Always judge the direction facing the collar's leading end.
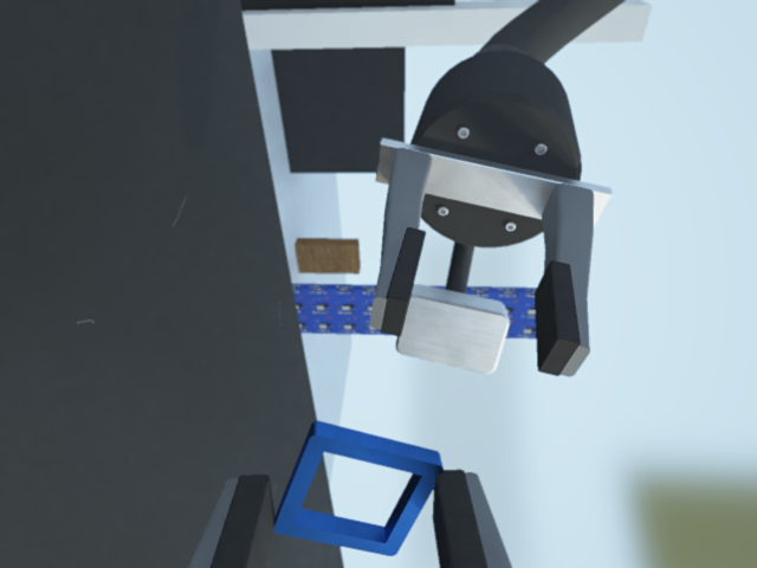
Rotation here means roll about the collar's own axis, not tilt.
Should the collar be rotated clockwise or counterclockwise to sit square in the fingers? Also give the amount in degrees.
Clockwise, 21.5°
